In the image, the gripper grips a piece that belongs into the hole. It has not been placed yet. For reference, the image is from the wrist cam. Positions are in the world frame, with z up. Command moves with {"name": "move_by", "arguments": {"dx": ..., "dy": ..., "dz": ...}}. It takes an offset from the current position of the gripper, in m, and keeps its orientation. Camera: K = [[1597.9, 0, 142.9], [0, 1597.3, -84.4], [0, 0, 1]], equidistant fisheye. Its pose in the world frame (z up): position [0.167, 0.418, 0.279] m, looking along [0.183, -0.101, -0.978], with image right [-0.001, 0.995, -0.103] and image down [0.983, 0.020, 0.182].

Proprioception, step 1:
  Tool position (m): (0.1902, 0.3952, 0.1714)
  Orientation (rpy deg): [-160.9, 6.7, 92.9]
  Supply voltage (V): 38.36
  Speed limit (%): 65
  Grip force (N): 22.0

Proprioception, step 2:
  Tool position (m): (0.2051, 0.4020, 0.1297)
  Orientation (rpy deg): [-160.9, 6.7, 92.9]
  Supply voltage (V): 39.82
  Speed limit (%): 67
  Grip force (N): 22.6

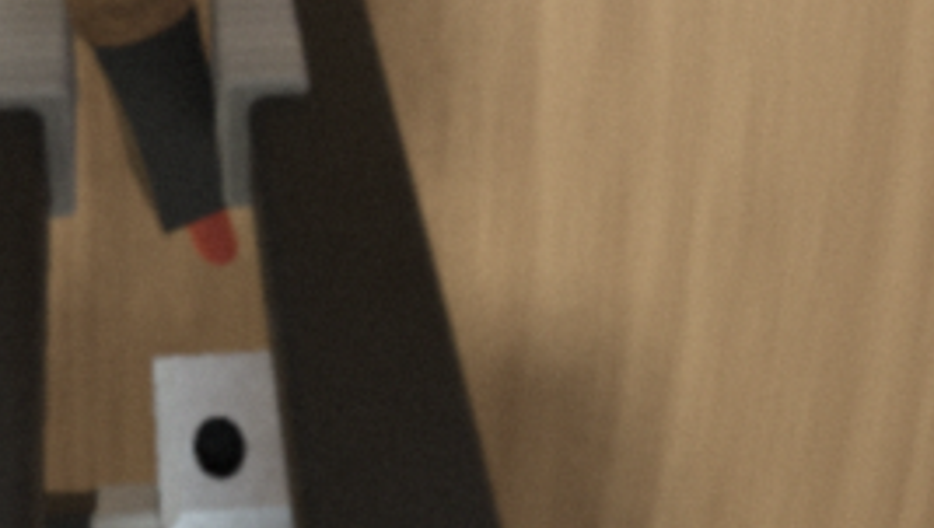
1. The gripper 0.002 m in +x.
{"name": "move_by", "arguments": {"dx": 0.0020, "dy": 0.0000, "dz": 0.0000}}
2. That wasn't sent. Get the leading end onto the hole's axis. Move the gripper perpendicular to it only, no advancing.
{"name": "move_by", "arguments": {"dx": 0.0043, "dy": 0.0010, "dz": 0.0126}}
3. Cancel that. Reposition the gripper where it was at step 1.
{"name": "move_by", "arguments": {"dx": -0.0149, "dy": -0.0068, "dz": 0.0417}}
